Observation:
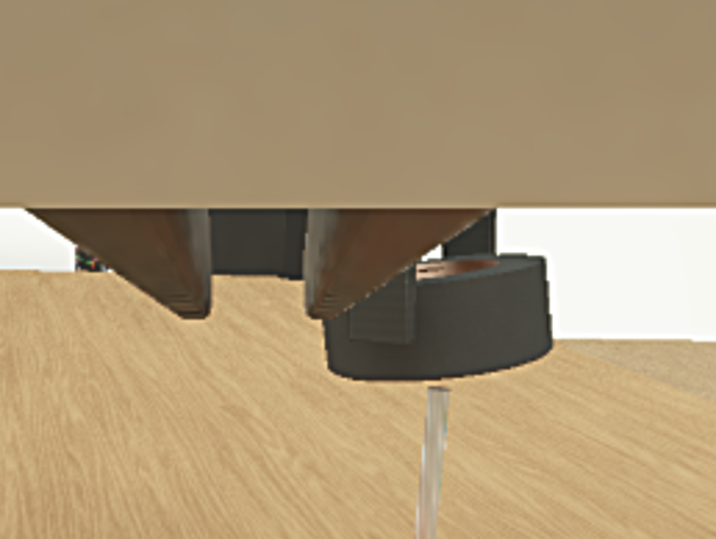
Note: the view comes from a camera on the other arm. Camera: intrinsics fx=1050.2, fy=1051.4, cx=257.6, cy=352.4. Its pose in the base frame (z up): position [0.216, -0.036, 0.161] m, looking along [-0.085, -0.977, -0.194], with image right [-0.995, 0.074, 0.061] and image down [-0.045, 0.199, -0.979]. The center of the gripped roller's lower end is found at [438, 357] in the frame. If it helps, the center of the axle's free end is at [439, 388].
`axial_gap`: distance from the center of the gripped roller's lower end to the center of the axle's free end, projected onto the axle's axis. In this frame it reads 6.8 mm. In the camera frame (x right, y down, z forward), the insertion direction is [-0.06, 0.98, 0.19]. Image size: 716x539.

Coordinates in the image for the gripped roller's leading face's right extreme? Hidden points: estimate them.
[553, 347]
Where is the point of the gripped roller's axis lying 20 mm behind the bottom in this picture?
[430, 273]
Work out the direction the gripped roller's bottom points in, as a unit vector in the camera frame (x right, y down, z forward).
[0.13, 0.98, 0.16]
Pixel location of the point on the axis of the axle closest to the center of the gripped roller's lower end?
[442, 360]
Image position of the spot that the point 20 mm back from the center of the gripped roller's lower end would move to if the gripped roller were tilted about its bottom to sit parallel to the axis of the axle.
[446, 273]
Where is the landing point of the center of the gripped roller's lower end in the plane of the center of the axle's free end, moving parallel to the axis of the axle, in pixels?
[436, 385]
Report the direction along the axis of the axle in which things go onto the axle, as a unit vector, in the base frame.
[0.00, 0.00, -1.00]
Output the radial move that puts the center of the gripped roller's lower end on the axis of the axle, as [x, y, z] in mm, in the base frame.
[0.1, 3.4, 0.0]
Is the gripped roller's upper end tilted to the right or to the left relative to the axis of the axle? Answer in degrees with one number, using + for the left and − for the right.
10.9
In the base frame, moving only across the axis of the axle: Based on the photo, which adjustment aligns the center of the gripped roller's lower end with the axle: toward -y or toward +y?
+y
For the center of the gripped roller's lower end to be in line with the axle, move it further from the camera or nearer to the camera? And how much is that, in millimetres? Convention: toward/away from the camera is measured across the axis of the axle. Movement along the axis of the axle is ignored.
Hard to tell from this view: somewhere between 11.0 mm nearer and 3.0 mm further. A closer look or another angle would help.
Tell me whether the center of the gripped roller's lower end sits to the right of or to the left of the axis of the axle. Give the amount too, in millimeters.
Left, 0.8 mm
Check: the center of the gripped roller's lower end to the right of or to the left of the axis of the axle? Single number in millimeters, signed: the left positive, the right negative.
0.8
